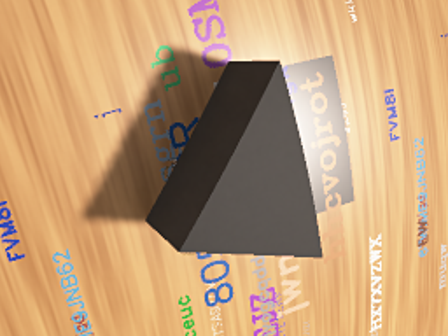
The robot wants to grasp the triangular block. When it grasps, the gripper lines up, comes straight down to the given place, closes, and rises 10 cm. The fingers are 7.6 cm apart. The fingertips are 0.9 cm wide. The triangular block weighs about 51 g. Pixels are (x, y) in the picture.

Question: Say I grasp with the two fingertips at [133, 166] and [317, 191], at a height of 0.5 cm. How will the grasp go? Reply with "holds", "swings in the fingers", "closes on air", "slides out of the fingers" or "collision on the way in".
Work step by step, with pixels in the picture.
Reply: Way in: clear.
The fingers overlap it by 3.0 cm from their tips.
Width at the pads: 4.0 cm
Once gripped, the pads press on it about 25° from head-on.
Weight: about 51 g
Center of mass: [240, 180], 0.1 cm horizontally from the middle of where it's gripped
The pads can hold that.
Answer: holds
